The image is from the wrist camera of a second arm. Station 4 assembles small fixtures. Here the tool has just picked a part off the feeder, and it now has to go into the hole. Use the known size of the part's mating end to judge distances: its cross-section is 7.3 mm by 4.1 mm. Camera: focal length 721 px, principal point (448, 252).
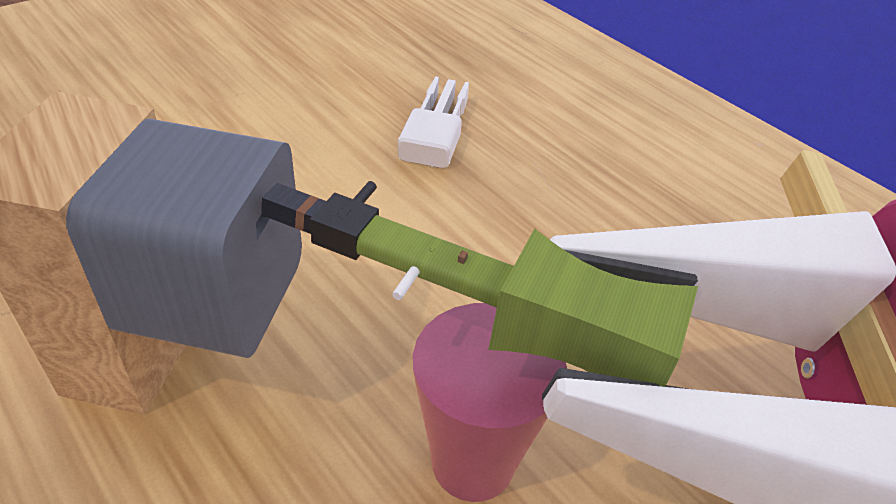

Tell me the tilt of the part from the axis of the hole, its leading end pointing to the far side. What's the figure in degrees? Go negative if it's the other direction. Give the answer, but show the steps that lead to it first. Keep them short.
If it were straight, the part would be seen about 70° from end-on
It's seen about 62° from end-on
Its rear end leans 70 - 62 = 8° to the near side, so its leading end points to the far side
Answer: 8
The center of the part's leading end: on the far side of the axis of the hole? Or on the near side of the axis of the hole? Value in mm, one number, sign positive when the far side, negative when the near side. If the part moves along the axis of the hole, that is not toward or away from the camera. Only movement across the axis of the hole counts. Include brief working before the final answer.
Leading end at (270, 197), hole at (262, 221)
Gap along the axis ≈ 2.7 mm
Pushed straight in, it lands at (257, 195)
Its miss has a component of 9.6 px to the near side
Scale that way ≈ 1.74 px/mm
Offset = 9.6 / 1.74 = 5.5 mm
Answer: -5.5
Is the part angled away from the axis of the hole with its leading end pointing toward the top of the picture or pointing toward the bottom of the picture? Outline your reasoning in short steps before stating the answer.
Leading end at (270, 197)
50 mm back along its center line: (491, 281)
If it were straight, that would be at (506, 241)
The difference has a component of 41.8 px toward the bottom of the picture
At about 5.08 px/mm, that's 41.8 / 5.08 = 8.2 mm
Its rear end leans asin(8.2 / 50) = 9° that way, so its leading end points toward the top of the picture
Answer: up
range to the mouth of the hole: 16.1 cm
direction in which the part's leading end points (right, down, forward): [-0.91, -0.34, 0.24]
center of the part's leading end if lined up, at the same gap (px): (274, 223)
